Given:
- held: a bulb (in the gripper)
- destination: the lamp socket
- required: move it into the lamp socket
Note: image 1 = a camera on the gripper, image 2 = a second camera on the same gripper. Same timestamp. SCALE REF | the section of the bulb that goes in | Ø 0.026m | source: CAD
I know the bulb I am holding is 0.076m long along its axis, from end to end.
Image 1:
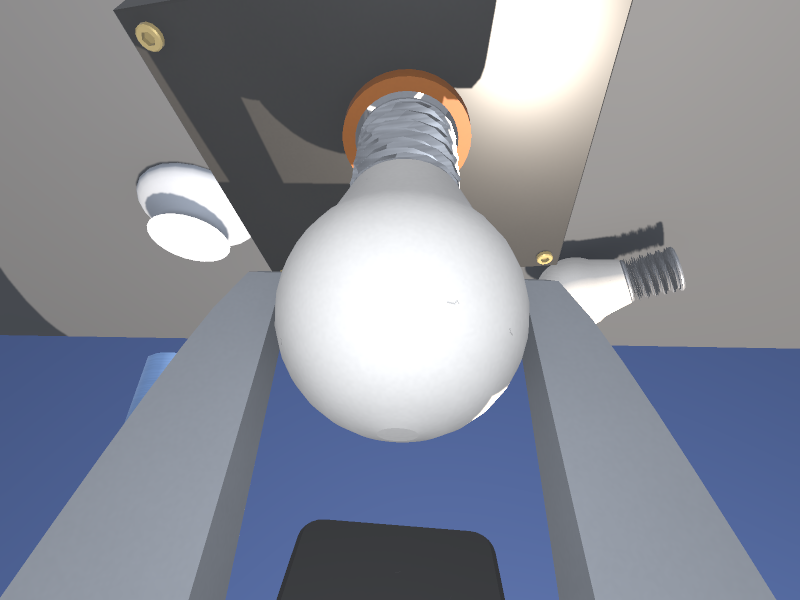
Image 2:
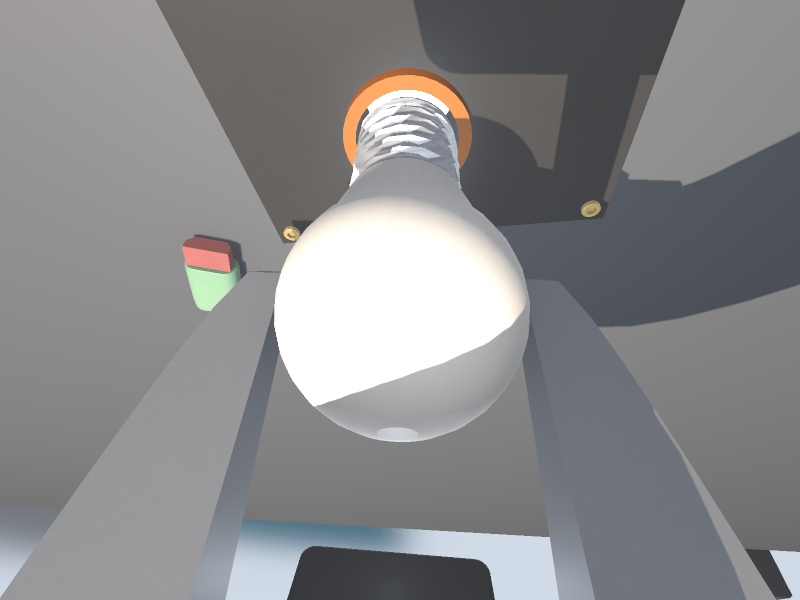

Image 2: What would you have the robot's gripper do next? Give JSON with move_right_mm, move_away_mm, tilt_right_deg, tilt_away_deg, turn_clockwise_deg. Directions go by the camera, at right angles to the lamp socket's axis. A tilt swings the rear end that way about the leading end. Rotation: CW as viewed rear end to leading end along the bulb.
{"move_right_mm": 0.1, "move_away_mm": -0.1, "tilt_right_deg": 0, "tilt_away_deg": 0, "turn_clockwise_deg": 0}
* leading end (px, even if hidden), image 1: (406, 143)
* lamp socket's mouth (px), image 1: (406, 143)
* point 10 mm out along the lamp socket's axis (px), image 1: (405, 166)
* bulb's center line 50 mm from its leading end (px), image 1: (402, 295)
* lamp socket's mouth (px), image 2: (407, 142)
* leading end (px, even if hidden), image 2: (406, 143)
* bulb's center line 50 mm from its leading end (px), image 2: (402, 294)
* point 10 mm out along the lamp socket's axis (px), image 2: (406, 165)
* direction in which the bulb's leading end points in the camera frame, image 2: [0.04, -0.81, 0.59]
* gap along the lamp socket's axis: 0.2 mm
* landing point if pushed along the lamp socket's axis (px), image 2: (406, 142)
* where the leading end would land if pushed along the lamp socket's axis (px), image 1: (406, 143)
